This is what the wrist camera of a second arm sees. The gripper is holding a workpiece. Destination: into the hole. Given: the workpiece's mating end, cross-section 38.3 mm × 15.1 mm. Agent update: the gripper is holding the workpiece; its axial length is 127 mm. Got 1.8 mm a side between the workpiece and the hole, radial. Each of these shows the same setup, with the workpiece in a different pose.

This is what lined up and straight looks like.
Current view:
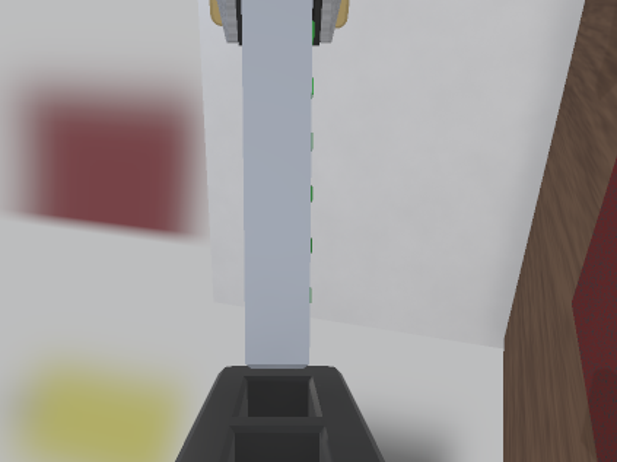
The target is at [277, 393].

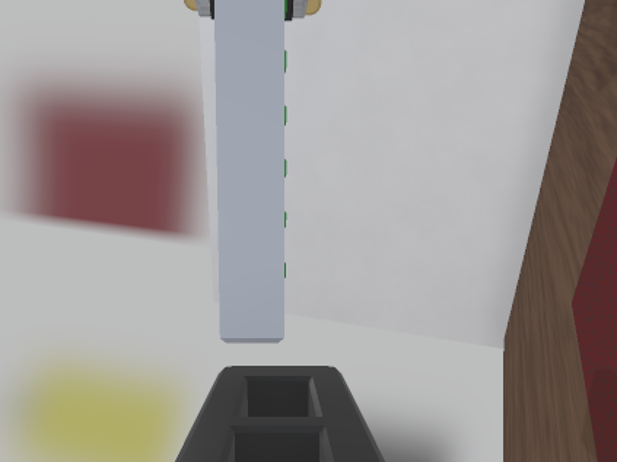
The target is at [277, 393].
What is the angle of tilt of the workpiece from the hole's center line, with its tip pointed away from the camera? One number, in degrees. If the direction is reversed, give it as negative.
0.0

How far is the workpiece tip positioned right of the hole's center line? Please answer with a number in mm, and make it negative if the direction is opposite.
-6.6

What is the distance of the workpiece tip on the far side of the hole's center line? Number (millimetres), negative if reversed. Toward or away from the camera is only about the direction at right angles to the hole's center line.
0.7
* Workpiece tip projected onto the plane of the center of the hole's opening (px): [253, 393]
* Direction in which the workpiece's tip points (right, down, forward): [0.00, 0.99, 0.17]

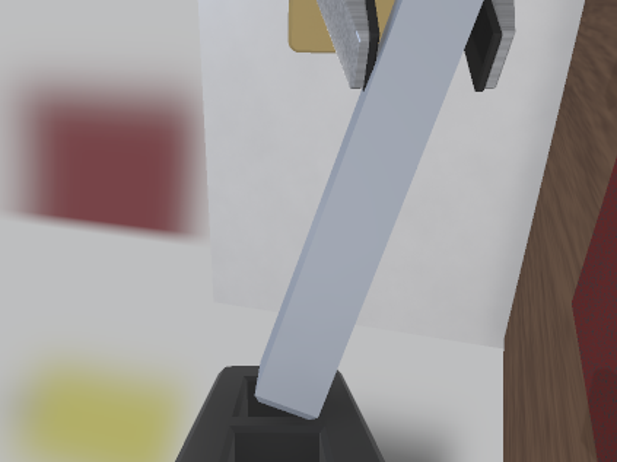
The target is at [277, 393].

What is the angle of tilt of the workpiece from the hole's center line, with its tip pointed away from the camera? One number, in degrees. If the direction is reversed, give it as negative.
0.4

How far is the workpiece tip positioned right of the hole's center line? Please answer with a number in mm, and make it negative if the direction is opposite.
1.6

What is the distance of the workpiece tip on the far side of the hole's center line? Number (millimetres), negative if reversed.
-8.5
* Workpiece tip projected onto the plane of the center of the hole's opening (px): [283, 401]
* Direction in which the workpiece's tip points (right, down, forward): [-0.35, 0.92, 0.17]

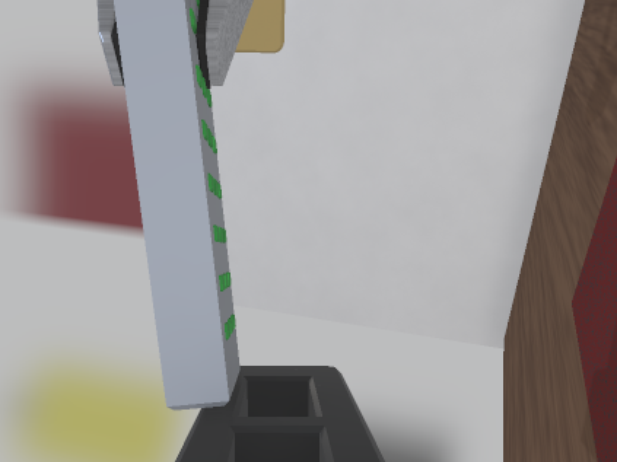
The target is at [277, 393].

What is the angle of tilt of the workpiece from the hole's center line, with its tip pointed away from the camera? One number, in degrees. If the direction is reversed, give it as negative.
-0.5

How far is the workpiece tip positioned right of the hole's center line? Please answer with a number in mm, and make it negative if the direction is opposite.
-18.8
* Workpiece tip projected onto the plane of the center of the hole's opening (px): [208, 393]
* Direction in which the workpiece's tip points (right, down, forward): [0.09, 0.98, 0.17]

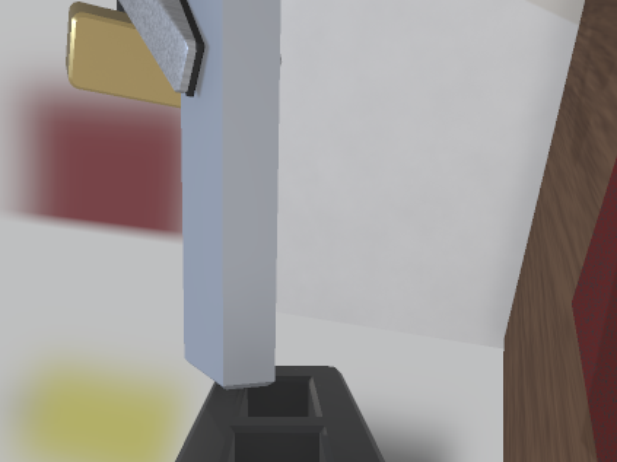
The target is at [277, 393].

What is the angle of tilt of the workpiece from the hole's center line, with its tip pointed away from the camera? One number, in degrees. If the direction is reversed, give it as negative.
1.3

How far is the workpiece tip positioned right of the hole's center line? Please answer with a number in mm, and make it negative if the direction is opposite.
-14.7

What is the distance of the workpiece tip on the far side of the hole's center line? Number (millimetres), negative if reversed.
18.9
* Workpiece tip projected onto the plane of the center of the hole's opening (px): [226, 379]
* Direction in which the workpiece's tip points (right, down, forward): [-0.02, 0.98, 0.19]

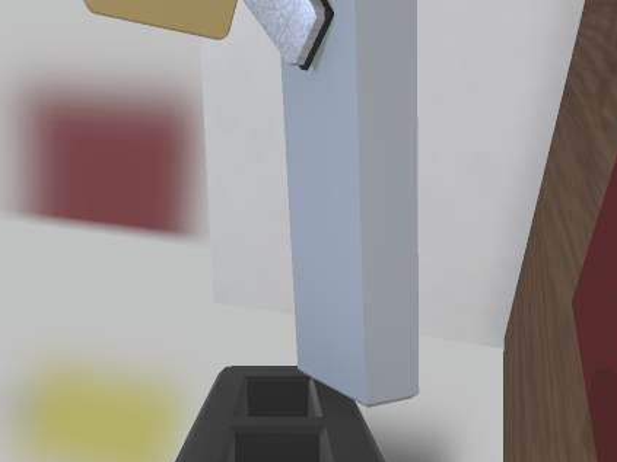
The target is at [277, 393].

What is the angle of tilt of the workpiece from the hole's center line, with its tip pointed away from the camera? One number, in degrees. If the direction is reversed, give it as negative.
4.1

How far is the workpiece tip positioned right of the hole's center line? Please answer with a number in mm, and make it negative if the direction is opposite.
20.3

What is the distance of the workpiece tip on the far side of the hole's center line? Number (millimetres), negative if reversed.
1.4
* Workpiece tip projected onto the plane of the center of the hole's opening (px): [352, 393]
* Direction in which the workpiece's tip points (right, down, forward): [0.06, 0.97, 0.24]

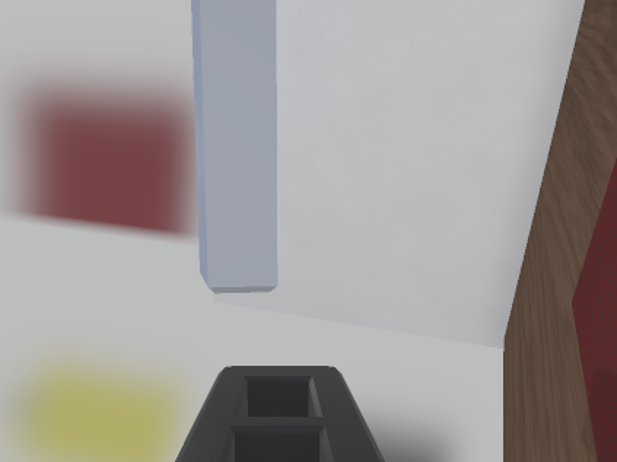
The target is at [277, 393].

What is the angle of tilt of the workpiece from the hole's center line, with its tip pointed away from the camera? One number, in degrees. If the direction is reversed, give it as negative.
2.7

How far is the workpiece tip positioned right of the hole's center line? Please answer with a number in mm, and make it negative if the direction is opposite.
-11.1

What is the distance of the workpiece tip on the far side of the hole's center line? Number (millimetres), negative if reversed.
-7.9
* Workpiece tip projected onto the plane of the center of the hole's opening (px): [235, 401]
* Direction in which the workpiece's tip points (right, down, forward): [0.00, 0.98, 0.22]

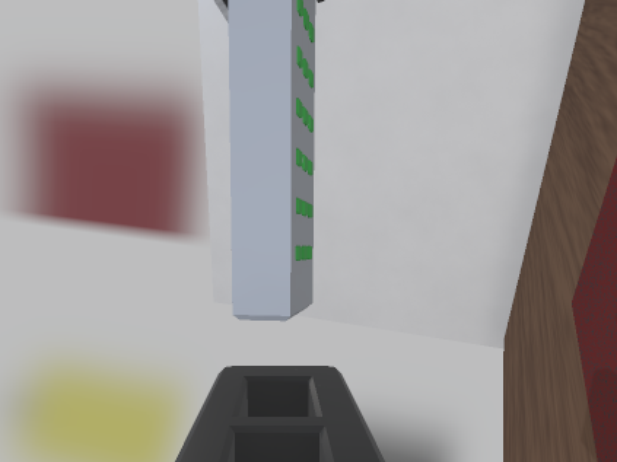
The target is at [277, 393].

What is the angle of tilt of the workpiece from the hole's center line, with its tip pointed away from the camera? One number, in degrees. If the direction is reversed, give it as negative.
0.0

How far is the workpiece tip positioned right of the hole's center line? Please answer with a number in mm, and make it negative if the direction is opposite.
-0.3

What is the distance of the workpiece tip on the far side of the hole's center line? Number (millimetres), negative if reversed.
12.0
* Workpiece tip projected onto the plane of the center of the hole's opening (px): [276, 383]
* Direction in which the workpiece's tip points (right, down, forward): [0.00, 0.99, 0.17]
